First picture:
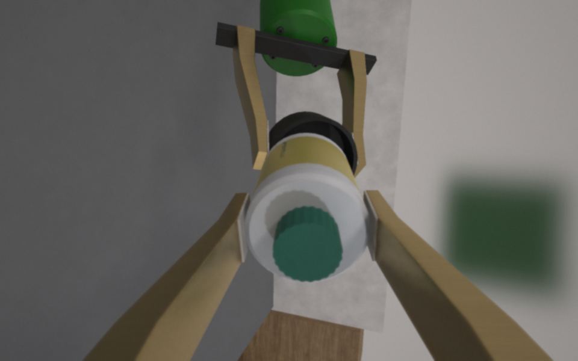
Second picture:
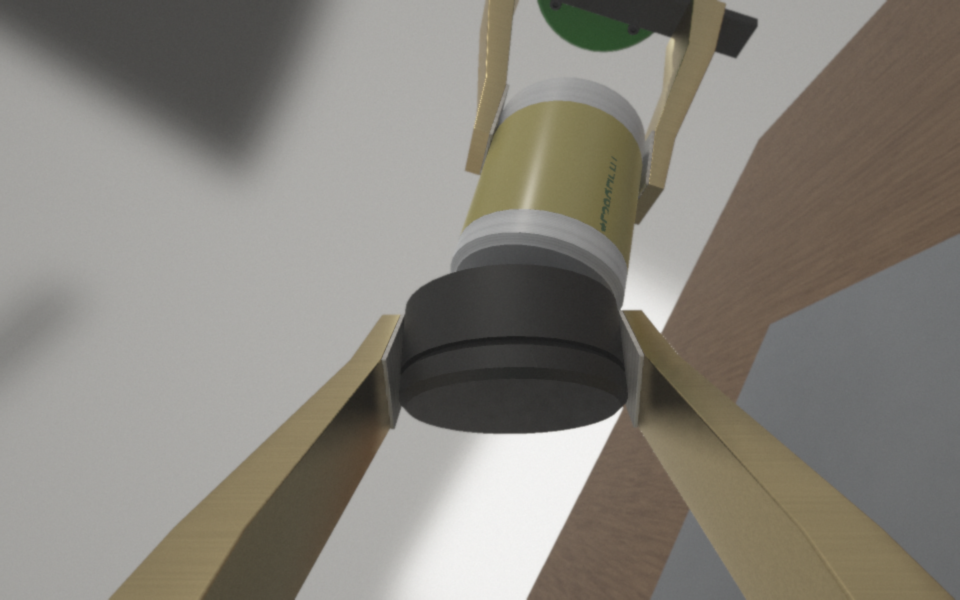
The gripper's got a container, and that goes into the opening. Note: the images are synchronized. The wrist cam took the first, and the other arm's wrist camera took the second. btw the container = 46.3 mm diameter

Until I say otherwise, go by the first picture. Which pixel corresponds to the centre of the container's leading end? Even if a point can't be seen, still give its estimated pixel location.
(305, 174)

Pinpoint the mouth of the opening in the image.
(313, 163)

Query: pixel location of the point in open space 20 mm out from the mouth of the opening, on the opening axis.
(325, 174)

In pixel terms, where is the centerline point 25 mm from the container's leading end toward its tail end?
(306, 193)

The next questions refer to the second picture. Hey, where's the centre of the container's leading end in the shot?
(533, 295)

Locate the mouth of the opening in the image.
(510, 316)

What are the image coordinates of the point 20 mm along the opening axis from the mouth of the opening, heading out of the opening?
(508, 247)

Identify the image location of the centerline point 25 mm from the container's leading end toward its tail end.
(550, 223)

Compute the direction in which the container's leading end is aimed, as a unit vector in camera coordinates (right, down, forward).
[-0.24, 0.83, -0.50]

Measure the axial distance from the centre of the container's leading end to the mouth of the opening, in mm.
8.0

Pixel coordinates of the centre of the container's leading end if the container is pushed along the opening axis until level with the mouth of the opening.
(534, 323)

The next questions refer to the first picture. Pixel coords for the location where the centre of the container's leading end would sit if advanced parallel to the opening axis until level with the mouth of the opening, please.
(301, 170)

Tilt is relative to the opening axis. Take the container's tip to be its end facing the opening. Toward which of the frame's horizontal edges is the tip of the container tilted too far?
Toward the top edge

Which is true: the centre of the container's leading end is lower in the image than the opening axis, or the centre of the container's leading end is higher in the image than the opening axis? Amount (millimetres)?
3.4 mm lower

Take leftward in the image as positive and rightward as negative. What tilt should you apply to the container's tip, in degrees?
14°

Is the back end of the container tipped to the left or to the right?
left
